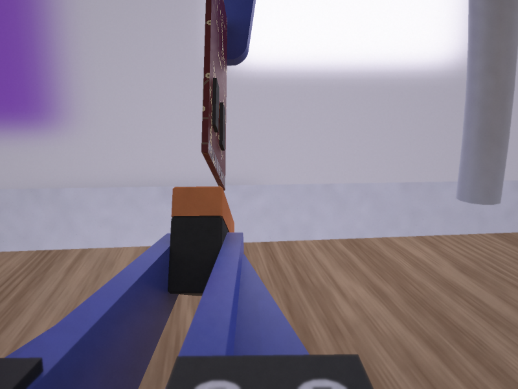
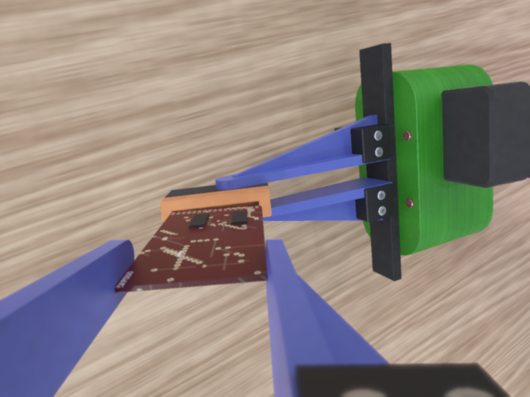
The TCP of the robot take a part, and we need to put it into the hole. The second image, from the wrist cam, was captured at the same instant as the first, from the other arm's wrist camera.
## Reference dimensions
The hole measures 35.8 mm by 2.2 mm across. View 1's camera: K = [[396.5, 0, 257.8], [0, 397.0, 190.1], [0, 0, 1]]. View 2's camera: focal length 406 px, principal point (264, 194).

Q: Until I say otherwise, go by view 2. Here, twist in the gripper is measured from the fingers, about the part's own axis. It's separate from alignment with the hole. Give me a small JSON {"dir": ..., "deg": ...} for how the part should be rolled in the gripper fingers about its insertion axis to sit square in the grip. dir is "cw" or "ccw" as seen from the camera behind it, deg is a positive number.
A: {"dir": "cw", "deg": 5}

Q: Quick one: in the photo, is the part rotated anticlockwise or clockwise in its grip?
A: It's rotated anticlockwise in its grip.

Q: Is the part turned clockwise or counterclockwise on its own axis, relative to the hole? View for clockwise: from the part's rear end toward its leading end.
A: Clockwise

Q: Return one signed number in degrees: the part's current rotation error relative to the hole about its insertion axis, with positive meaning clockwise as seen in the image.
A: 2

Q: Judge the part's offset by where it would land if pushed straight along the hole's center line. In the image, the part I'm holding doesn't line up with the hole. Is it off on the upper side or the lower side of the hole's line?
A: upper

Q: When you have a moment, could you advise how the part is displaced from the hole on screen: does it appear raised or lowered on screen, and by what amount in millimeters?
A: Raised, 1.8 mm
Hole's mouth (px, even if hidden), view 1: (209, 208)
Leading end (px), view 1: (215, 174)
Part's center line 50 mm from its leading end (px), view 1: (217, 26)
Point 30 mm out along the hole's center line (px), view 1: (211, 112)
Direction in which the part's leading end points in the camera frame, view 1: [0.01, 0.96, -0.27]
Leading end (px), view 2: (216, 210)
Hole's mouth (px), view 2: (215, 209)
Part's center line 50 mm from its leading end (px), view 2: (200, 258)
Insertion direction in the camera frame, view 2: [-0.02, -0.21, 0.98]
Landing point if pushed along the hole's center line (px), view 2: (218, 204)
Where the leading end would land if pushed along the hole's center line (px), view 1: (214, 206)

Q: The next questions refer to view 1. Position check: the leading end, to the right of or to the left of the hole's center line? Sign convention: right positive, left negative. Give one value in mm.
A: 1.4

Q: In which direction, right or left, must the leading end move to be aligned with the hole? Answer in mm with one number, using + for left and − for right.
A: 1.4
